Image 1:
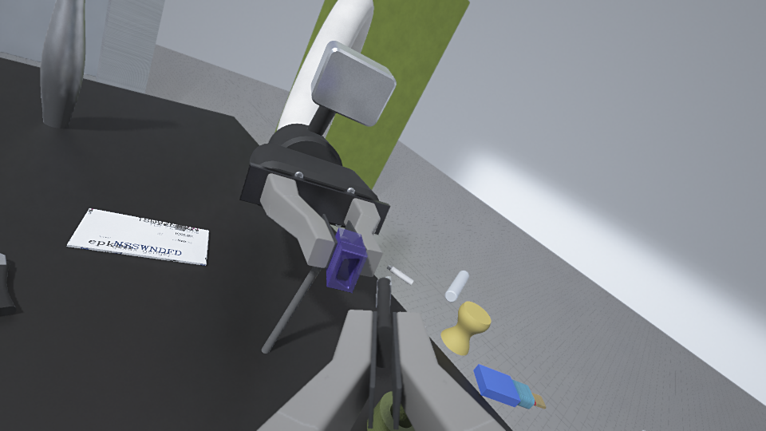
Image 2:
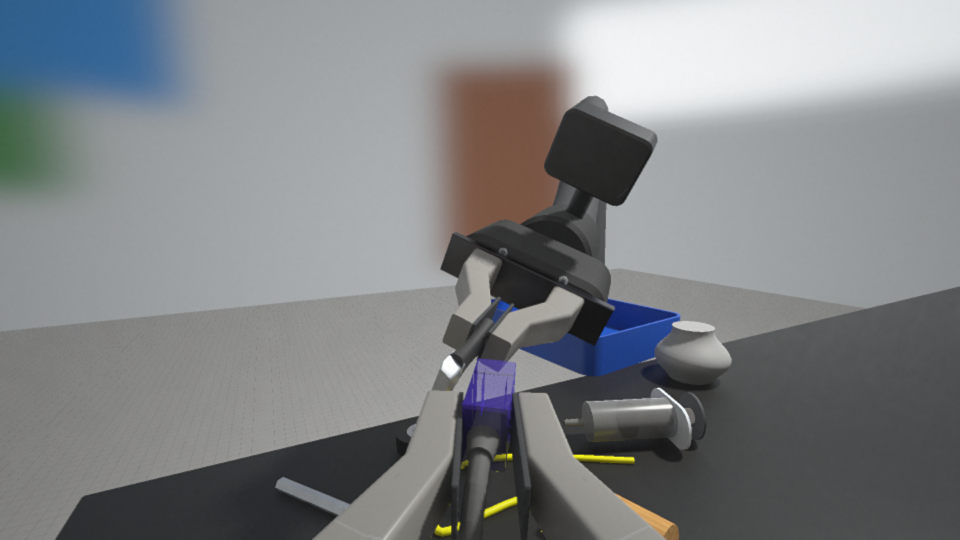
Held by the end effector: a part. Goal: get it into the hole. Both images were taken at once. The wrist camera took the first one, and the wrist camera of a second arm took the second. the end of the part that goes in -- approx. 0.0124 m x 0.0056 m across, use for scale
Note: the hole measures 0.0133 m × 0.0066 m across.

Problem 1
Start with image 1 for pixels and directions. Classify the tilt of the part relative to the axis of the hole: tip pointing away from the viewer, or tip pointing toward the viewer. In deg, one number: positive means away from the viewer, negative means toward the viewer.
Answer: 5
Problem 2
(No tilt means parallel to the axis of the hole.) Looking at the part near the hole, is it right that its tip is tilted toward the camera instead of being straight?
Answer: No
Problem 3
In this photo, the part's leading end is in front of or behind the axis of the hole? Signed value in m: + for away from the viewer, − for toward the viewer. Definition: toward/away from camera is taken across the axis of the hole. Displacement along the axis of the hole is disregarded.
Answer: 0.0106
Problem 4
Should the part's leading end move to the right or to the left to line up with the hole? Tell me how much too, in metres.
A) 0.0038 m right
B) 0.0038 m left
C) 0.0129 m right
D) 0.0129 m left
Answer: D
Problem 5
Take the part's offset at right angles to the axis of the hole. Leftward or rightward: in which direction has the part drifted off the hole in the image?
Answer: Rightward
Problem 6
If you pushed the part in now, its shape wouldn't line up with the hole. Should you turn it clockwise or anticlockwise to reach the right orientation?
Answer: Turn it clockwise.
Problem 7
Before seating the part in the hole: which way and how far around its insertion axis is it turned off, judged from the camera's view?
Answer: counterclockwise 19°
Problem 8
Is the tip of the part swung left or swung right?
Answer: It's swung right.
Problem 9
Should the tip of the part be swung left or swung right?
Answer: It should be swung left.
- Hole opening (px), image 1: (347, 272)
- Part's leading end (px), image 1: (383, 286)
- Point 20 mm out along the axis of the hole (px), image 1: (351, 300)
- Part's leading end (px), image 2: (441, 384)
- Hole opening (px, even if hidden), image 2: (495, 386)
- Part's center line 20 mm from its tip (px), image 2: (465, 356)
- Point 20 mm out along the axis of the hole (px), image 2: (503, 355)
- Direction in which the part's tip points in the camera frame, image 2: [-0.33, 0.24, -0.91]
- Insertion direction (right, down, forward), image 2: [-0.15, 0.28, -0.95]
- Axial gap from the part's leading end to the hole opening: 0.0007 m
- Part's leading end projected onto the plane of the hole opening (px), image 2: (440, 385)
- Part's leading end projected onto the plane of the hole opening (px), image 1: (383, 285)
